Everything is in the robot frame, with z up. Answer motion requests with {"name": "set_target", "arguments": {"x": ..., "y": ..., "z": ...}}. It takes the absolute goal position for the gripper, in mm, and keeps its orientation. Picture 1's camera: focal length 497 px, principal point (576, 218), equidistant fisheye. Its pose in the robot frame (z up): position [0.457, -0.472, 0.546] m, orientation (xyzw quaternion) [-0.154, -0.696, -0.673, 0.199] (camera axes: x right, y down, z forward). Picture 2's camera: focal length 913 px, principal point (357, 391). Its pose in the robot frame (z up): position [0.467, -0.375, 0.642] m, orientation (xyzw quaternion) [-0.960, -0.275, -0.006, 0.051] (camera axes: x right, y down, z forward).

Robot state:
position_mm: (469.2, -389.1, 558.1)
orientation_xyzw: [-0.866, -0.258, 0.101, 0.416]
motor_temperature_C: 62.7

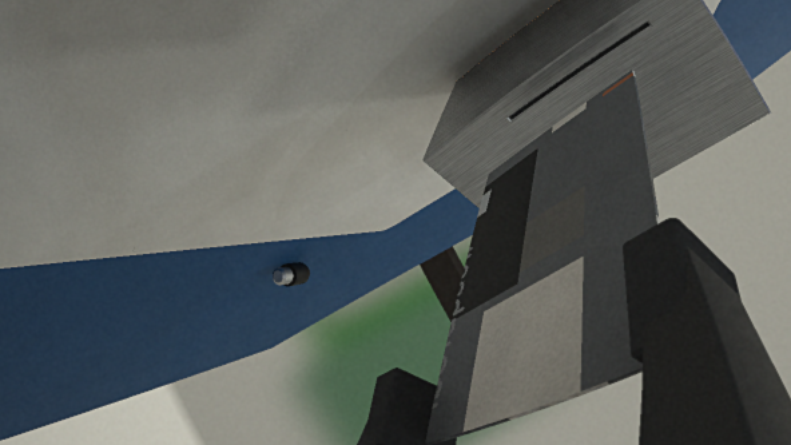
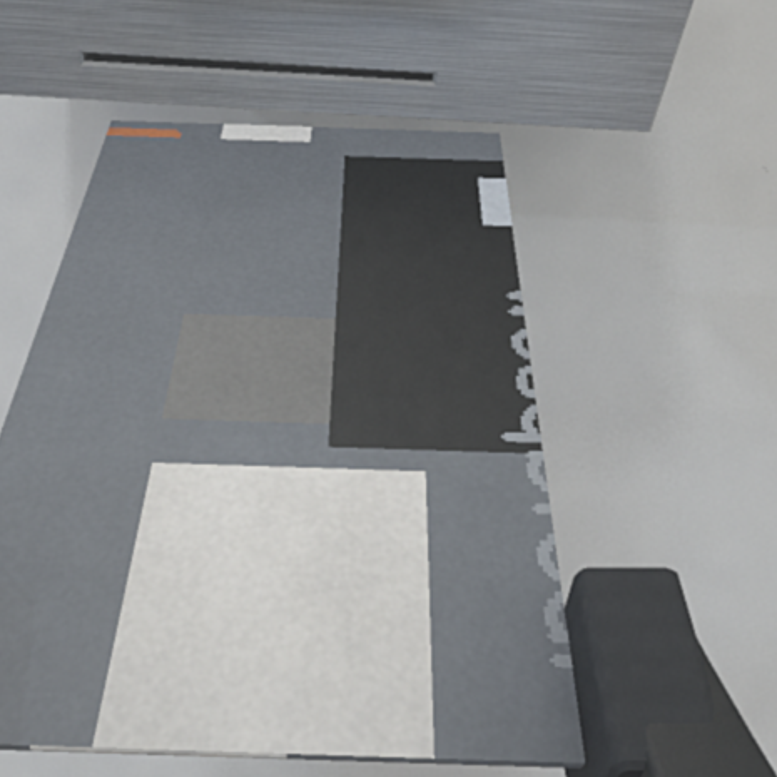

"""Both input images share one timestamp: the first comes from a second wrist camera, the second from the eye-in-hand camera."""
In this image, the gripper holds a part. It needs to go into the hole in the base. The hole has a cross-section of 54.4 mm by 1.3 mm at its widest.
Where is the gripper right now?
(469.2, -389.1, 558.1)
